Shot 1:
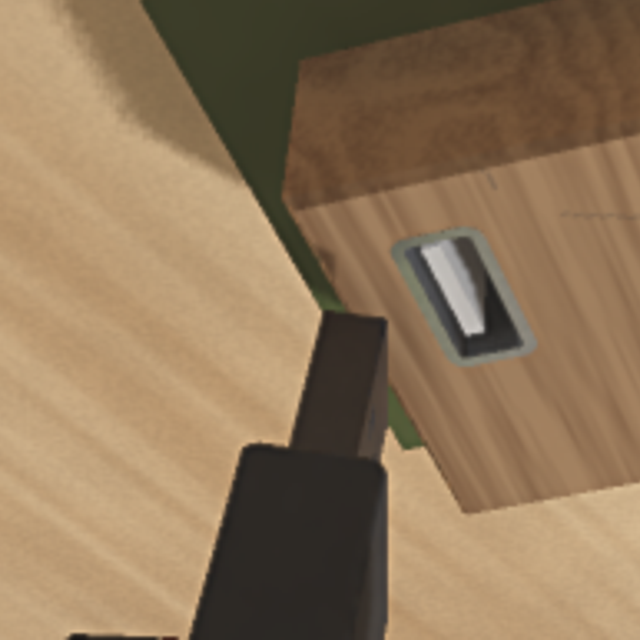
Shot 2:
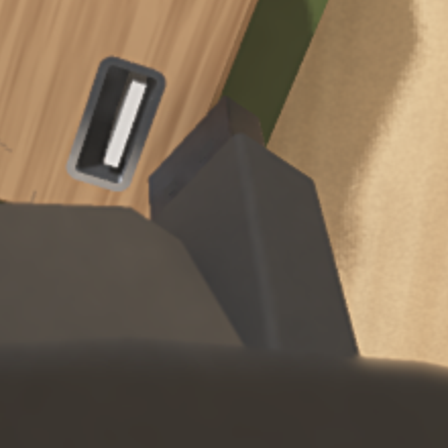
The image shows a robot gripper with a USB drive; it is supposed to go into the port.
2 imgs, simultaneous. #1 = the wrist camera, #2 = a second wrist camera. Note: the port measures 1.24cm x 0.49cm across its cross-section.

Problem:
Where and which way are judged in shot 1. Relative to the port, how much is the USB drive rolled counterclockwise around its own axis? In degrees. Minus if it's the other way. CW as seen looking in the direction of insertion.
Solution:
-20
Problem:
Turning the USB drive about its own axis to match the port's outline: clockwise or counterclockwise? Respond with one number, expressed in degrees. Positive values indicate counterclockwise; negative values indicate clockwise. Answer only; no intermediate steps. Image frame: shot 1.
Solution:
20
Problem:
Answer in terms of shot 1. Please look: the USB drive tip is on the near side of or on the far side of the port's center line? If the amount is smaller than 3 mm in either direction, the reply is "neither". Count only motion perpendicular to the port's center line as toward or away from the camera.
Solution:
Far side
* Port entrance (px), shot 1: x=465, y=298
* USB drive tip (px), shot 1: x=356, y=367
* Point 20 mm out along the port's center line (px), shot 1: x=457, y=581
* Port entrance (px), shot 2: x=115, y=126
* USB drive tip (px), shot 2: x=202, y=148
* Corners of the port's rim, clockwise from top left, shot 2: x=109, y=63, x=158, y=79, x=120, y=184, x=74, y=170
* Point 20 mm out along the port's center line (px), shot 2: x=92, y=235
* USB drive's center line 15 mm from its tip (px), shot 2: x=214, y=242
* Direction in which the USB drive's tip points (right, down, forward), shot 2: [-0.09, -0.56, 0.82]
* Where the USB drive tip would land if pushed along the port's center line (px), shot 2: x=203, y=137
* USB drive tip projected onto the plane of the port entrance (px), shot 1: x=359, y=338
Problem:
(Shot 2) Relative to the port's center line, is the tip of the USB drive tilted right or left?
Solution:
Left
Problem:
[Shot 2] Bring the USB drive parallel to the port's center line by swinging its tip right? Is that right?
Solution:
Yes
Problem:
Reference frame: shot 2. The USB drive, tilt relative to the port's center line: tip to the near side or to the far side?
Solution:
Near side
